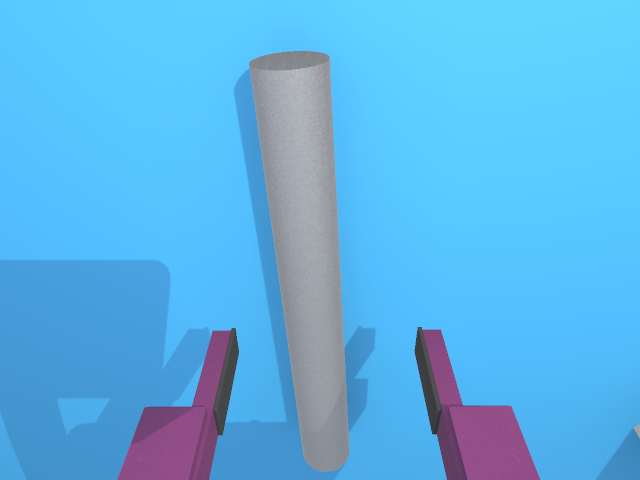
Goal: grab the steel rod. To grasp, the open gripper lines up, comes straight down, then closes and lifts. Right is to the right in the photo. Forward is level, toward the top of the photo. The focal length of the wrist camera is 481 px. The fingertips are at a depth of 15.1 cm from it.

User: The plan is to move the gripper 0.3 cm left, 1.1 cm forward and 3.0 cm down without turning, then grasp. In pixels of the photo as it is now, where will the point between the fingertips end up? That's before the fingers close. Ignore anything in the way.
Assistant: (319, 255)

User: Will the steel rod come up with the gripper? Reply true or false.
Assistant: true

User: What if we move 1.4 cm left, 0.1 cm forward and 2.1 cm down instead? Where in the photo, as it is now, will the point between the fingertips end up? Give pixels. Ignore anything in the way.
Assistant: (286, 294)

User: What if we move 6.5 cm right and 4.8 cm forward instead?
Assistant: (580, 206)

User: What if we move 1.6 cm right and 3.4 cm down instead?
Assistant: (368, 274)

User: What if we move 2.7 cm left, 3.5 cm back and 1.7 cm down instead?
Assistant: (254, 372)

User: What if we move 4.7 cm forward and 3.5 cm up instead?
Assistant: (329, 292)

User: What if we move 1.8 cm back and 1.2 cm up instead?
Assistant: (326, 407)

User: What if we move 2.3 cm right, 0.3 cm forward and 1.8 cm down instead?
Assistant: (393, 294)
